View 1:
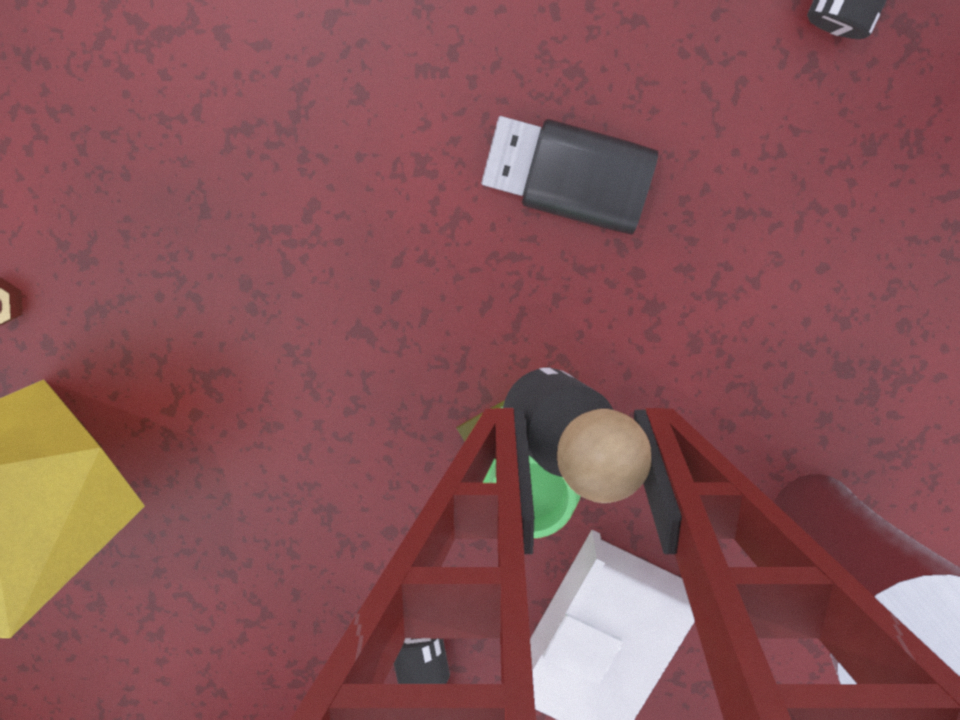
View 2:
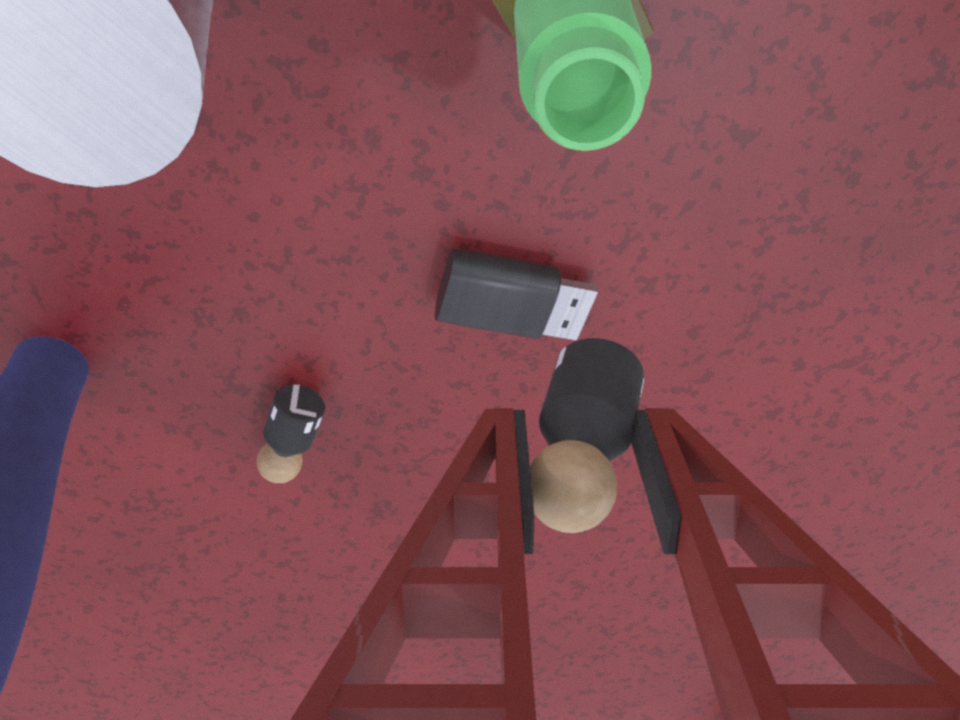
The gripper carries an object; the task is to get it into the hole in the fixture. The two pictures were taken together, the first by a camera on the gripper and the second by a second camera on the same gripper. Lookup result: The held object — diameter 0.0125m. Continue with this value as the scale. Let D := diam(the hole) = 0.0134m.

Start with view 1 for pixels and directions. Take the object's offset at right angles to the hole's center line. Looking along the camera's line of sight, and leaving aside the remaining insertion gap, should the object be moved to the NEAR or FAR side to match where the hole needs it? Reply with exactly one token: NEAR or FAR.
FAR

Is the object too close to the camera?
Yes.

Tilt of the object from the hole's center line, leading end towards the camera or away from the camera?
Towards

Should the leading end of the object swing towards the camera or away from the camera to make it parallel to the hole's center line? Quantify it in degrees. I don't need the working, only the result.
Away, 5 degrees
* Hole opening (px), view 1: (532, 497)
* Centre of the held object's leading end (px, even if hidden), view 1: (542, 409)
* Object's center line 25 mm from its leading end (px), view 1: (614, 464)
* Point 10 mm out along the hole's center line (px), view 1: (536, 517)
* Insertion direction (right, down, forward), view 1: [0.00, -0.19, 0.98]
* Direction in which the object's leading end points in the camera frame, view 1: [-0.27, -0.20, 0.94]
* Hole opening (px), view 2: (589, 102)
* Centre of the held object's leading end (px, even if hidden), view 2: (600, 369)
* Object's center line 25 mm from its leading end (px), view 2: (565, 506)
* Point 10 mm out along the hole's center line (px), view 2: (596, 135)
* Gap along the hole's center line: 31 mm
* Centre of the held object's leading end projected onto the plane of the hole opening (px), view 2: (581, 241)
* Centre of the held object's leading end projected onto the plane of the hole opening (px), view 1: (530, 367)
